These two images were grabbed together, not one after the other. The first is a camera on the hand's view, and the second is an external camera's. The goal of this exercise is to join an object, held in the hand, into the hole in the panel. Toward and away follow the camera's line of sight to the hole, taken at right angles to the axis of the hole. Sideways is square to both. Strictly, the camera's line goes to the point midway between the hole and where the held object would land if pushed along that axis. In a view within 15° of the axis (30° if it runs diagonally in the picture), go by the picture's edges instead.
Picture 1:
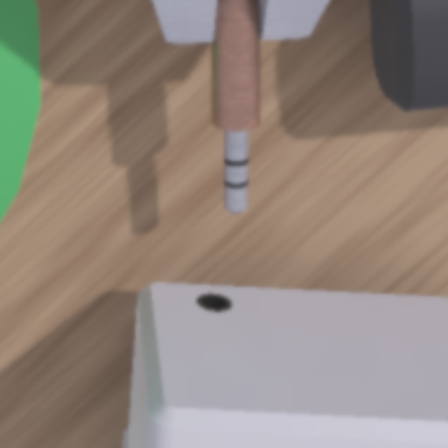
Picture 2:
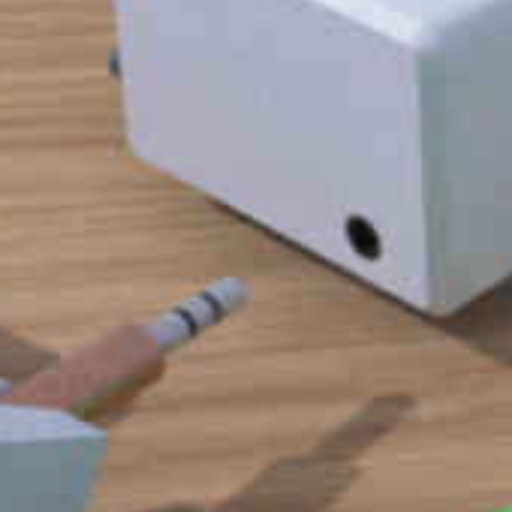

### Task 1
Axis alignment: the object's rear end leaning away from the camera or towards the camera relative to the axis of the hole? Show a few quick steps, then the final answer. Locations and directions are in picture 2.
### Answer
If it were straight, the object would be seen about 59° from end-on
It's seen about 54° from end-on
Its rear end leans 59 - 54 = 5° towards the camera, so its tip points away from the camera
=> Towards
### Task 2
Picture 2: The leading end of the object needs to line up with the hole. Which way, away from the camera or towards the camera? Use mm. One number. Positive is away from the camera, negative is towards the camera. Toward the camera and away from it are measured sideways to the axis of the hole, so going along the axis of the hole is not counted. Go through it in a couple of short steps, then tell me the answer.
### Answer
Picture 2: tip at [237, 289], hole at [363, 237]
Picture 1: tip at [235, 209], hole at [214, 302]
Let g be the gap along the axis, d the offset away from picture 2's camera, and s the offset downward in picture 2
s ≈ -2.1 mm
In picture 2 it looks 13.7 mm out along the axis: 0.83 g + 0.55 d = 13.7
In picture 1 it looks 1.9 mm across the axis (right is positive): 0.62 d - 0.78 s = 1.9
Solving: g = 16.2 mm, d = 0.4 mm
=> -0.4
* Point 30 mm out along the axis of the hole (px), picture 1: [230, 117]
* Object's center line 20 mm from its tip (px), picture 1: [235, 83]
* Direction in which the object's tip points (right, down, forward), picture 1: [0.05, 0.96, 0.29]
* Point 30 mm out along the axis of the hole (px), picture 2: [144, 368]
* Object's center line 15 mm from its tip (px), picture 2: [132, 356]
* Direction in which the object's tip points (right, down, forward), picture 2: [0.54, -0.33, 0.77]
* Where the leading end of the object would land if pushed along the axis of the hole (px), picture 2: [351, 222]
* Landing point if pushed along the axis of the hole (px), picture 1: [226, 307]
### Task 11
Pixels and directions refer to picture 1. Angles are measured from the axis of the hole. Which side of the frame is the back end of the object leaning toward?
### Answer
Left
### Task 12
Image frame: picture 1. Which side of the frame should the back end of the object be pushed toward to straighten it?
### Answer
Right
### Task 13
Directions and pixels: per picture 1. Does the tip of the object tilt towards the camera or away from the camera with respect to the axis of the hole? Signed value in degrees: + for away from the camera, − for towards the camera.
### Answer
3
